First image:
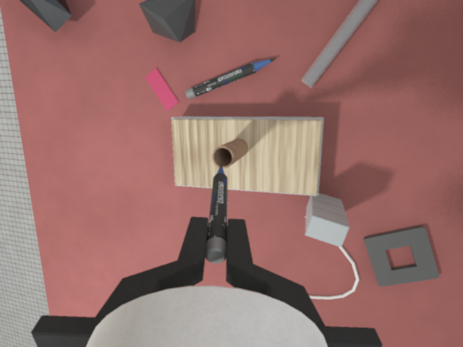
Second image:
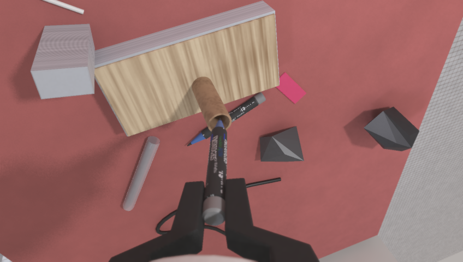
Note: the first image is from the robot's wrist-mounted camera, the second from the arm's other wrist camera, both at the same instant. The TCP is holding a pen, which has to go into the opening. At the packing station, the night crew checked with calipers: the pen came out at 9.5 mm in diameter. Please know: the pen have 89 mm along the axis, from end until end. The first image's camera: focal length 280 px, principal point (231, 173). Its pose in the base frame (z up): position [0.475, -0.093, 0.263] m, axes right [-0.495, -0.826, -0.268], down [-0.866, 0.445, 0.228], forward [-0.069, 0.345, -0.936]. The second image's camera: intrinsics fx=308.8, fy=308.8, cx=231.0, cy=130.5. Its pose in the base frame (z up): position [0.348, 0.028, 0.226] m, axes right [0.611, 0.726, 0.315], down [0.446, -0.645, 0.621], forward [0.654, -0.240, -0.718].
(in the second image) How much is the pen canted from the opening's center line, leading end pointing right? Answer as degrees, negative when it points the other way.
13
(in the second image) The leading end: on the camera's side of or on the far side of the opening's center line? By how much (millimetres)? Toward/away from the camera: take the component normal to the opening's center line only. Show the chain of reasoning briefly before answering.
The second image: leading end at (220, 118), opening at (219, 123)
The first image: leading end at (221, 165), opening at (222, 157)
Let g be the gap along the axis, d the offset away from the second image's camera, and s the offset to the right in the second image
s ≈ 1.4 mm
In the second image it looks -2.6 mm out along the axis: 0.67 g + 0.74 d = -2.6
In the first image it looks 4.6 mm across the axis (down is positive): -0.93 d - 0.38 s = 4.6
Solving: g = 2.2 mm, d = -5.5 mm
Answer: 5.5 mm to the camera's side
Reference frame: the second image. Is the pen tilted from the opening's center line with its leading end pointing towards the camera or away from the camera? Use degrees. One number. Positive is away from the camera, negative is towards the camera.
18
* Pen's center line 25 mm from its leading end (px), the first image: (220, 183)
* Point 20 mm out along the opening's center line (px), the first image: (213, 162)
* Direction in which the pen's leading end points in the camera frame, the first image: [-0.01, -0.48, 0.88]
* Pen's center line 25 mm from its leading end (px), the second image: (218, 138)
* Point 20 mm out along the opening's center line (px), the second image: (229, 142)
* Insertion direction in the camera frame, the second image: [-0.31, -0.62, 0.72]
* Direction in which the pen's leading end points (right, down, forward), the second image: [-0.01, -0.48, 0.88]
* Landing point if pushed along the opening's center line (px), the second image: (219, 116)
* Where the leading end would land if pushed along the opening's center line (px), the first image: (222, 165)
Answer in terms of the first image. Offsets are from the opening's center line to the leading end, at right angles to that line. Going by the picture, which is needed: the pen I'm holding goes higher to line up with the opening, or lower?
higher
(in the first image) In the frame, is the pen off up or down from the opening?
down
